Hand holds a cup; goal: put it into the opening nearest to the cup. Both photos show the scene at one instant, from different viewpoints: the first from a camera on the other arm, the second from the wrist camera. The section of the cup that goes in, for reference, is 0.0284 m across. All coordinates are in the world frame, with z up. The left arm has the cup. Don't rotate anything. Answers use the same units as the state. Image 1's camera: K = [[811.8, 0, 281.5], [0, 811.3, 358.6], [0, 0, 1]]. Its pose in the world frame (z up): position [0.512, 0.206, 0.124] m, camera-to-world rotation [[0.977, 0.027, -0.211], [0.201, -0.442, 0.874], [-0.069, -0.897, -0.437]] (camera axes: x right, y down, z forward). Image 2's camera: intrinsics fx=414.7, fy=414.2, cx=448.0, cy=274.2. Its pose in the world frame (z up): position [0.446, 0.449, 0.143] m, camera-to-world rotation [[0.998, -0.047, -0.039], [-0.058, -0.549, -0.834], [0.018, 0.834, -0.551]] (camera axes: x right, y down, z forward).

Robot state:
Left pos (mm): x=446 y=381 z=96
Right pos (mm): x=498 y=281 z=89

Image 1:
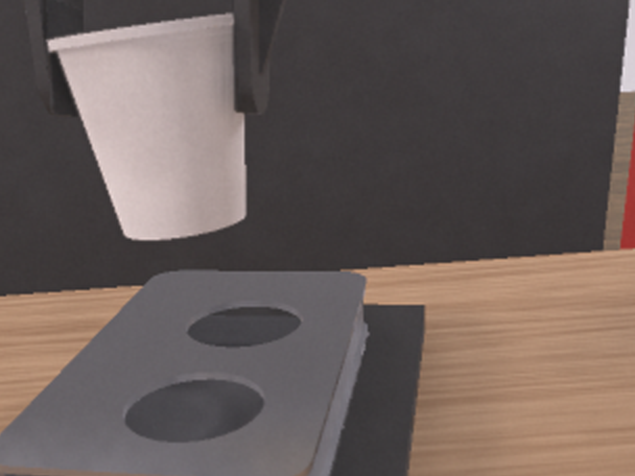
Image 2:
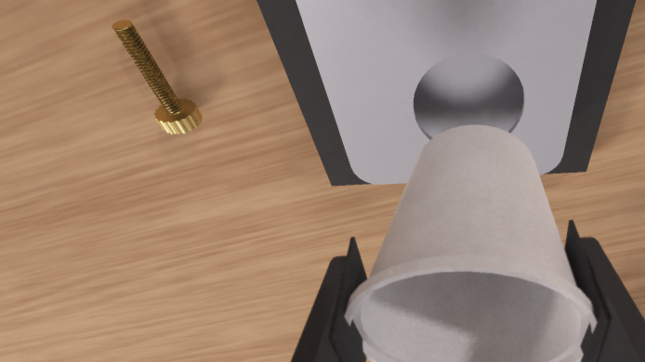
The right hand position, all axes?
x=498 y=281 z=89
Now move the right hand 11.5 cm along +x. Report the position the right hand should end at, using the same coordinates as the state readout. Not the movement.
x=613 y=281 z=89
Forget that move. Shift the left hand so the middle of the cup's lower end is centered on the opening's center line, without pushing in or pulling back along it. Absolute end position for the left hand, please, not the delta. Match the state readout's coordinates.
x=446 y=370 z=96
